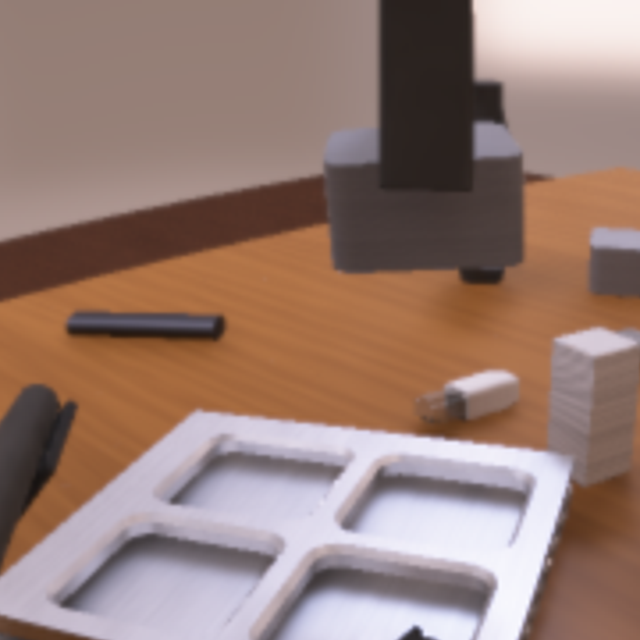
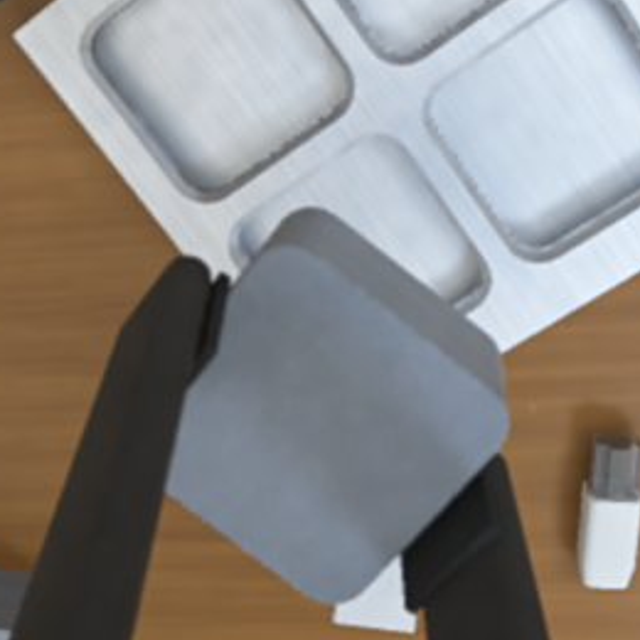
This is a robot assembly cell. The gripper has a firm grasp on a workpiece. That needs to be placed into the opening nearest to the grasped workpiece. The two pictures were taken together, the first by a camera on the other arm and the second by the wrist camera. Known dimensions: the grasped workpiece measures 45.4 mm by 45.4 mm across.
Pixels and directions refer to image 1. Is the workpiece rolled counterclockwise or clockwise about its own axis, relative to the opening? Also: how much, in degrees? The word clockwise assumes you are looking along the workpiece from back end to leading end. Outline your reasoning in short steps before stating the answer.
Across its leading end, its midline runs from (334, 247) to (516, 239)
Matched to the opening, that would run from (339, 239) to (515, 247)
So it's rolled about 17° counterclockwise
Answer: 17° counterclockwise

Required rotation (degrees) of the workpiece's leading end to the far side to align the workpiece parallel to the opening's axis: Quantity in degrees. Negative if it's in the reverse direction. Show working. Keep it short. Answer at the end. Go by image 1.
If it were straight, the workpiece would be seen about 77° from end-on
It's seen about 74° from end-on
Its back end leans 77 - 74 = 3° to the near side, so its leading end points to the far side
Answer: -3

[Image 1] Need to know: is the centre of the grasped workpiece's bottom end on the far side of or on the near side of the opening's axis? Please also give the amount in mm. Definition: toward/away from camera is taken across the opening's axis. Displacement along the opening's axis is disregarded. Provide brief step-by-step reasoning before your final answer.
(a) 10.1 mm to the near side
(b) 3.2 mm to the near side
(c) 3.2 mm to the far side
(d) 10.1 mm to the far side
Image 1: leading end at (425, 242), opening at (439, 498)
Image 2: leading end at (330, 372), opening at (358, 263)
Let g be the gap along the axis, d the offset away from image 1's camera, and s the offset to the right in image 1
s ≈ -3.7 mm
In image 1 it looks 63.1 mm out along the axis: 0.88 g + 0.47 d = 63.1
In image 2 it looks -1.0 mm across the axis (right is positive): 0.87 d - 0.49 s = -1.0
Solving: g = 73.4 mm, d = -3.2 mm
Answer: b

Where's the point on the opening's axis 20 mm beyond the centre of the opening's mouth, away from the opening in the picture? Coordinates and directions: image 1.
(440, 432)

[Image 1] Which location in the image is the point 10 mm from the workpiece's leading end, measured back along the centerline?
(423, 203)

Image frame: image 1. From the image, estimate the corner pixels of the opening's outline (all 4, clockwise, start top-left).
(384, 453), (533, 473), (503, 551), (333, 525)

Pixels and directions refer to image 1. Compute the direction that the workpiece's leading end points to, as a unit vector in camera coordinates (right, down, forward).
[0.12, 0.87, 0.47]

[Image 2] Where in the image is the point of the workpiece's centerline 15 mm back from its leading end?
(319, 406)

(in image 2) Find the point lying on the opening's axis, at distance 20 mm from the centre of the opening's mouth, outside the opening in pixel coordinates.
(352, 292)

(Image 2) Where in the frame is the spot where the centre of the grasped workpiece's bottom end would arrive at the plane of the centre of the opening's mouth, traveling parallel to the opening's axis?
(358, 243)

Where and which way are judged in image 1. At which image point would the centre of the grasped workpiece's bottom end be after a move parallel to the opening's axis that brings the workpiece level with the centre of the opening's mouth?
(425, 503)

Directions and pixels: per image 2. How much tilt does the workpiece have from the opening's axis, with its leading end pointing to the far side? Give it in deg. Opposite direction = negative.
3
